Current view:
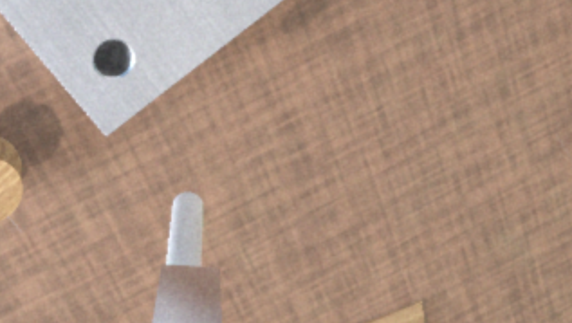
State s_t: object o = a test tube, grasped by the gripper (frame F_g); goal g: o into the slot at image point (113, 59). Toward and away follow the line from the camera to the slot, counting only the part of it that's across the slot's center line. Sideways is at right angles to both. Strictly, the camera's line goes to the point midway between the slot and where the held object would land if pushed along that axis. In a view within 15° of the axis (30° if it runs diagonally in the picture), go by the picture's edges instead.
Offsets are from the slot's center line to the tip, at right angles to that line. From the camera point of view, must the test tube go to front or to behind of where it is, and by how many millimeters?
To front, 36.9 mm

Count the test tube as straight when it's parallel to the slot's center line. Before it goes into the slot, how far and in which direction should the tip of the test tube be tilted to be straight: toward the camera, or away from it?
10° toward the camera

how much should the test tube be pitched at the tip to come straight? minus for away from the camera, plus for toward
+10°

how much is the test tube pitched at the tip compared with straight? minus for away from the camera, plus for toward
-10°

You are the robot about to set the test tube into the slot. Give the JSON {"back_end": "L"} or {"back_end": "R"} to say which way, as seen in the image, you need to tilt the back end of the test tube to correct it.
{"back_end": "R"}

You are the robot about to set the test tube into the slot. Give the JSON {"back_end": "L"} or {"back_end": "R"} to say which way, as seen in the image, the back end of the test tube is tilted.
{"back_end": "L"}

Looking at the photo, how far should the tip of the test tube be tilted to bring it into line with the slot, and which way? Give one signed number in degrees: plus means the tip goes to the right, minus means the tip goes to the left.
-14°
